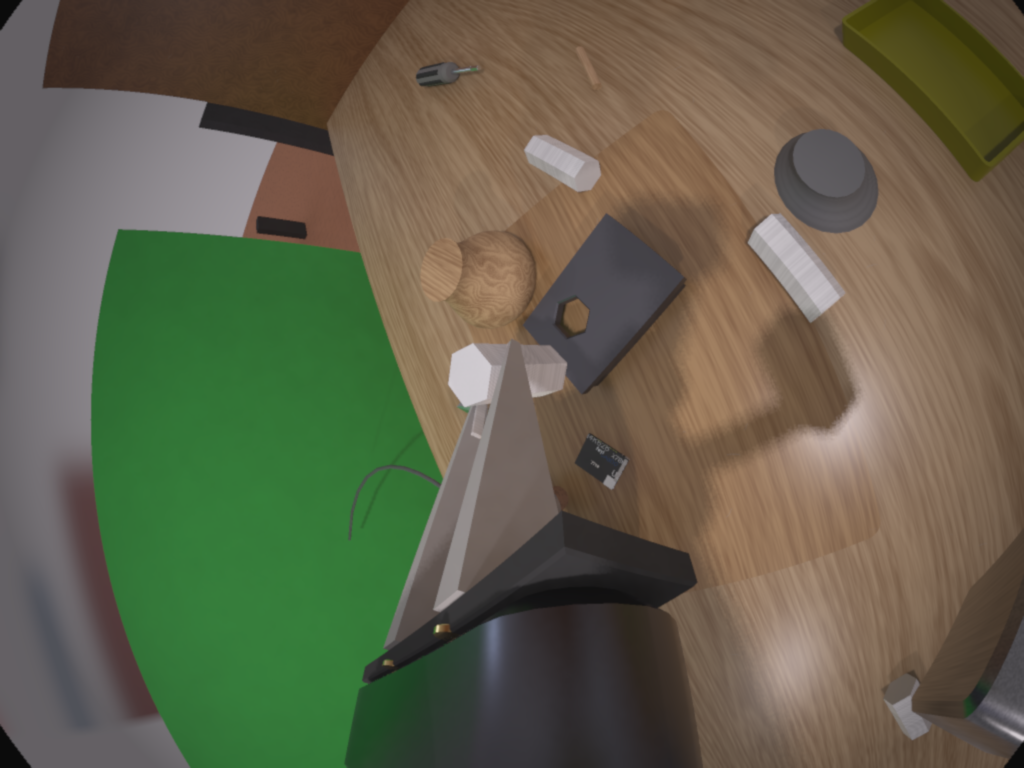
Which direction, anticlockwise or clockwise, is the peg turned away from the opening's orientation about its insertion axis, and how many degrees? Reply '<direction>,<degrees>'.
anticlockwise,3
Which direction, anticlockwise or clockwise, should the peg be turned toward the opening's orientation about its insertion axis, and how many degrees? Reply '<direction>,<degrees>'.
clockwise,3
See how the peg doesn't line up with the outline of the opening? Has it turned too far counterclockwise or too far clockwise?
counterclockwise
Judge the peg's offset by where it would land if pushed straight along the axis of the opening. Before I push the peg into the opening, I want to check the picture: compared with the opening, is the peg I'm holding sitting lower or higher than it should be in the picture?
lower
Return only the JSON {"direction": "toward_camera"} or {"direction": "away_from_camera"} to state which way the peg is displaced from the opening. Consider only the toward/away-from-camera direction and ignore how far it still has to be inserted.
{"direction": "toward_camera"}
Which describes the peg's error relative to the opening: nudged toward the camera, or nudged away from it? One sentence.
It's nudged toward the camera.
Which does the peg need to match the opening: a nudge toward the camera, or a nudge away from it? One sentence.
It needs a nudge away from the camera.
